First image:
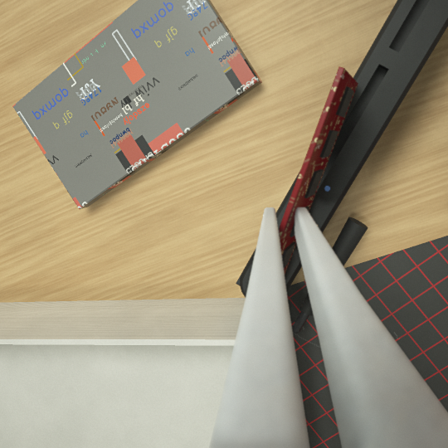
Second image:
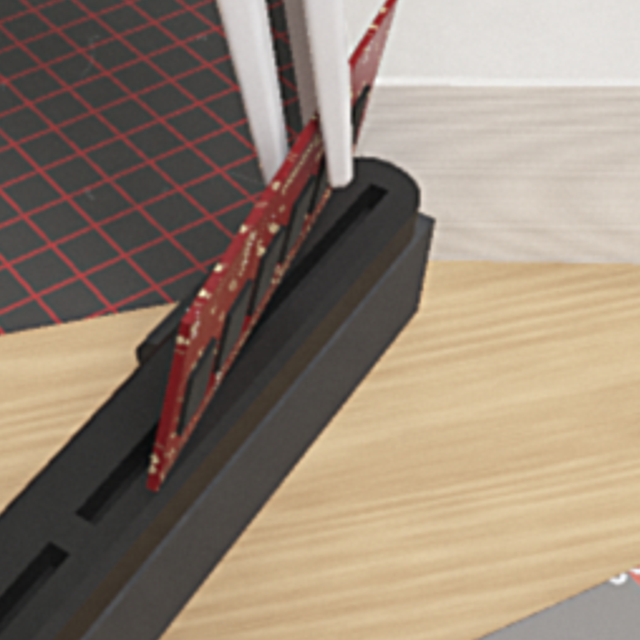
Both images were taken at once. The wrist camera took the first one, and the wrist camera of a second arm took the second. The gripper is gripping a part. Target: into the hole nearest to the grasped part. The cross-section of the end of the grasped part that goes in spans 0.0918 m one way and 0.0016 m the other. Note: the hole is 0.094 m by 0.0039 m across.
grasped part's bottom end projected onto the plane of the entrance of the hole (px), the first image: (310, 201)
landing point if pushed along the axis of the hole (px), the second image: (262, 304)
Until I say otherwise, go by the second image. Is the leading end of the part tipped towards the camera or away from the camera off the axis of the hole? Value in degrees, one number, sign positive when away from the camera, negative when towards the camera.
1.0
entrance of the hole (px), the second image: (248, 335)
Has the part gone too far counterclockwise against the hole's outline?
Yes
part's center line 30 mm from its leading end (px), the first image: (290, 215)
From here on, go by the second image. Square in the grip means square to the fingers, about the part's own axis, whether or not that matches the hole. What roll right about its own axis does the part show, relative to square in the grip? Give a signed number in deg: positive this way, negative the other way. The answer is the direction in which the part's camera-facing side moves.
-20.0
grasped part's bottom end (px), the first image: (310, 202)
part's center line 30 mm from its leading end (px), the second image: (296, 169)
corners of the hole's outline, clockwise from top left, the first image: (378, 64), (388, 69), (261, 285), (253, 280)
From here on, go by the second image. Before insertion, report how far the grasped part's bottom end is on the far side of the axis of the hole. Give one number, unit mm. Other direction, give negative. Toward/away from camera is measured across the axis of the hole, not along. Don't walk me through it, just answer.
8
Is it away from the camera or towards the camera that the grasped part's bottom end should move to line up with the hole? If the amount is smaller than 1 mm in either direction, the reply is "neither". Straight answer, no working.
towards
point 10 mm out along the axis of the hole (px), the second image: (252, 292)
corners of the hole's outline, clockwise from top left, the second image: (370, 183), (389, 191), (96, 525), (75, 512)
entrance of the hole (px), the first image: (316, 182)
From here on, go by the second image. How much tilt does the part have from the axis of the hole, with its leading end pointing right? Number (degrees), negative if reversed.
-6.1
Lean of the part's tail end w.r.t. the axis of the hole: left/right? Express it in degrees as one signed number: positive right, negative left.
6.1
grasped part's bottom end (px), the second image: (262, 300)
